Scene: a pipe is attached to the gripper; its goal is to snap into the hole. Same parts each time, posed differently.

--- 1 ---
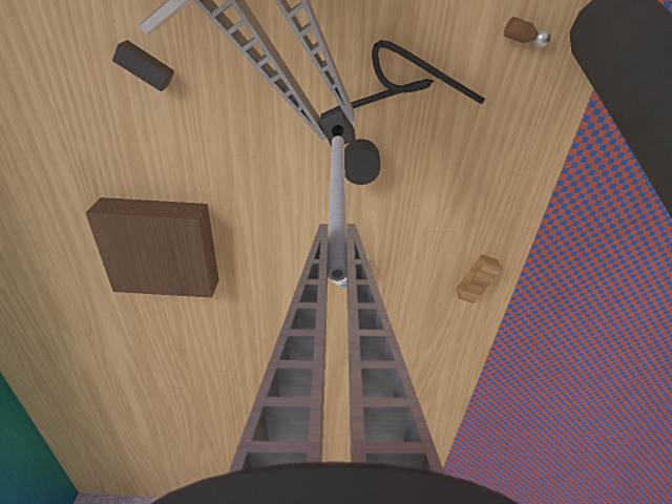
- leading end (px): (337, 141)
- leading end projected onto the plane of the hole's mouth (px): (337, 131)

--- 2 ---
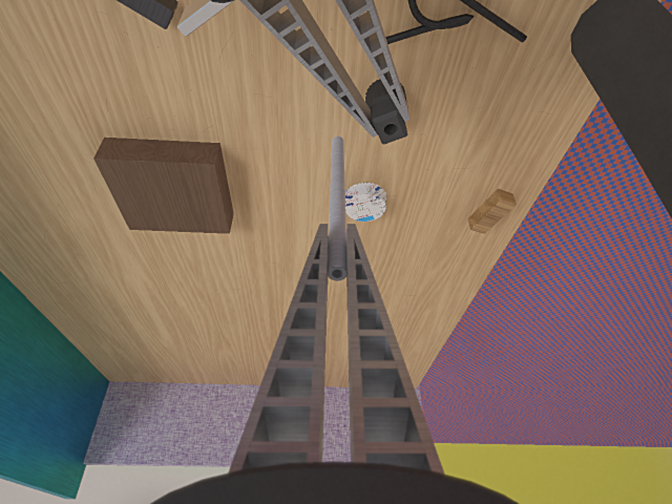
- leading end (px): (337, 141)
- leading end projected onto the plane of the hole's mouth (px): (337, 137)

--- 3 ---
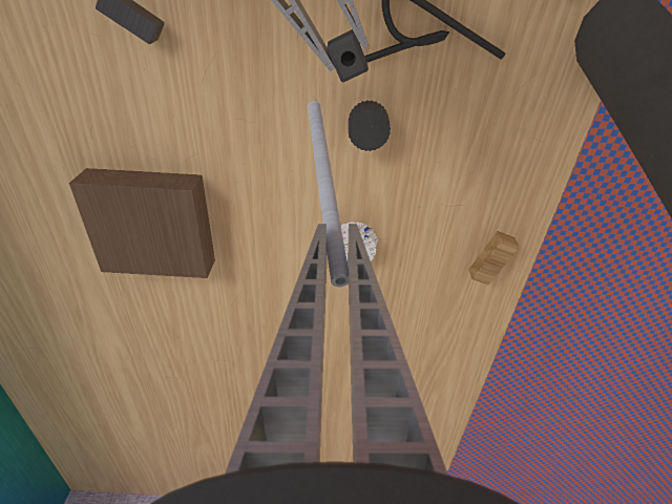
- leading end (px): (314, 106)
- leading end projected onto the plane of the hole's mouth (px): (314, 104)

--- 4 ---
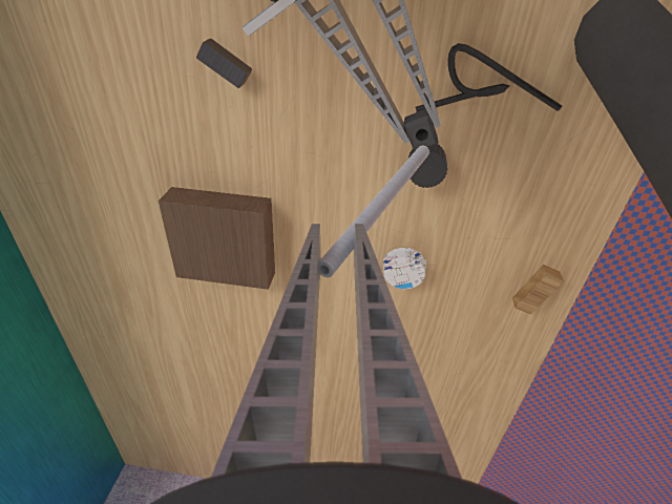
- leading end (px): (423, 151)
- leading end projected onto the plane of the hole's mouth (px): (420, 133)

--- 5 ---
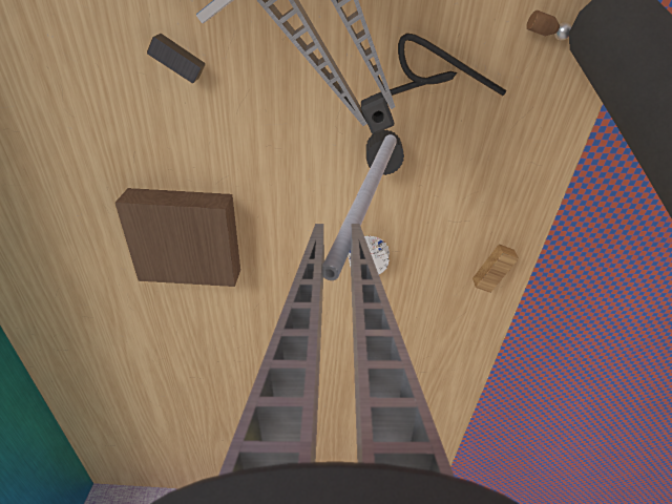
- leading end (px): (390, 140)
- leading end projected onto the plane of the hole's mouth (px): (384, 118)
